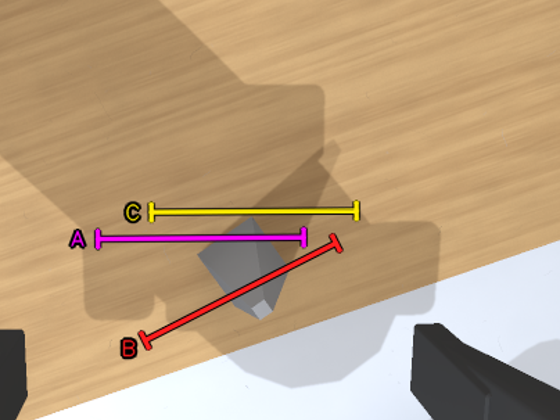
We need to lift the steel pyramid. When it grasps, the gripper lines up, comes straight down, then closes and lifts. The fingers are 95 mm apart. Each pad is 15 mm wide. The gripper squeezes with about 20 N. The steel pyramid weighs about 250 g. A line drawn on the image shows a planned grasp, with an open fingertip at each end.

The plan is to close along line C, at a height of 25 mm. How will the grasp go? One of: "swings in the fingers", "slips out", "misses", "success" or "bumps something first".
misses
